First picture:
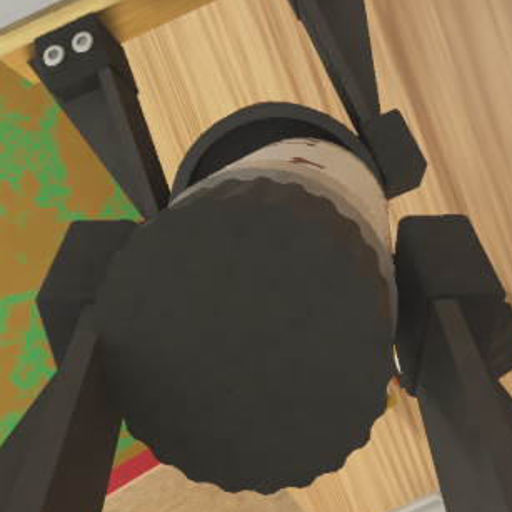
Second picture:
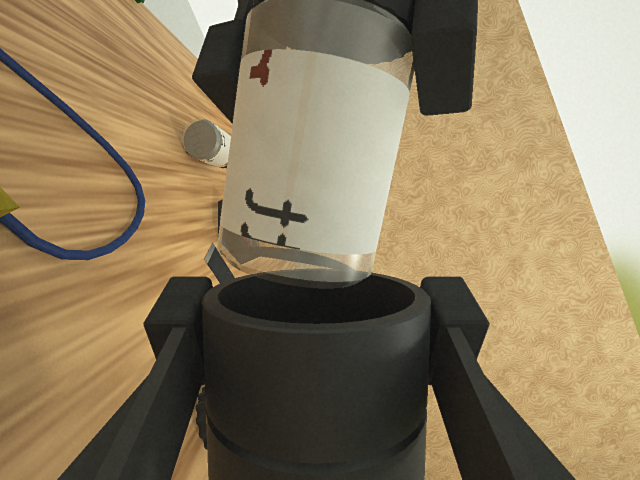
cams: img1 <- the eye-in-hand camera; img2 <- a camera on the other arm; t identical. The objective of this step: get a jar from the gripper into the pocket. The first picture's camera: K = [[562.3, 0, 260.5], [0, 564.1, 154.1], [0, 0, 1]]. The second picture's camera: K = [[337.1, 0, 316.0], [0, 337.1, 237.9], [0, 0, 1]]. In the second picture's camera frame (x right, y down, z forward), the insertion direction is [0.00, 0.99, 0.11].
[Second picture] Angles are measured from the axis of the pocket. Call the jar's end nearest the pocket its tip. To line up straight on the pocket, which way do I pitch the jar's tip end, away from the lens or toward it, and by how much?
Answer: Toward the lens, 4°

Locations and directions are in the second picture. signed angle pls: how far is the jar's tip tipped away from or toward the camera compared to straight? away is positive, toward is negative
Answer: +4°

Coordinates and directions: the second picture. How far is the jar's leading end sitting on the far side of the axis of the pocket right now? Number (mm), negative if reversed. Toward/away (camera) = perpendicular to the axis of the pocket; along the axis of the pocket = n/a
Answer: 2.3

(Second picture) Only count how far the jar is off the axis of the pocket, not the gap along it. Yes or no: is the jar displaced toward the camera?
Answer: No

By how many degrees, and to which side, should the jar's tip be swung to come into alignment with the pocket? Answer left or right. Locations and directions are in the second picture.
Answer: 10 degrees, right

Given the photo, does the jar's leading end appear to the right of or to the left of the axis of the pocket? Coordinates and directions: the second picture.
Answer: left
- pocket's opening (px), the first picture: (278, 213)
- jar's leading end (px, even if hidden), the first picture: (304, 218)
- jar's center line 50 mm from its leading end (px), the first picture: (254, 312)
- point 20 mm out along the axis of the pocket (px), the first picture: (280, 236)
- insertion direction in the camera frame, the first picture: [0.01, -0.10, 0.99]
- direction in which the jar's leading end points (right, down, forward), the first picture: [0.20, -0.11, 0.97]
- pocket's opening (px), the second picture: (316, 289)
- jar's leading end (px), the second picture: (294, 264)
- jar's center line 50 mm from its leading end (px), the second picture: (336, 21)
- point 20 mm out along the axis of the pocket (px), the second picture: (316, 197)
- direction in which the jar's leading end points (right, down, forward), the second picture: [-0.18, 0.97, 0.17]
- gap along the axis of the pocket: 5.2 mm
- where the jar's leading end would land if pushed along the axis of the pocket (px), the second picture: (294, 287)
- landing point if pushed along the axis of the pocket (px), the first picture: (303, 213)

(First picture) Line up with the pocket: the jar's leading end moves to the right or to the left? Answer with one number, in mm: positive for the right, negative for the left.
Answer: -5.4

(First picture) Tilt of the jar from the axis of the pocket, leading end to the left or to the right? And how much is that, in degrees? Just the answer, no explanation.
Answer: right, 11°
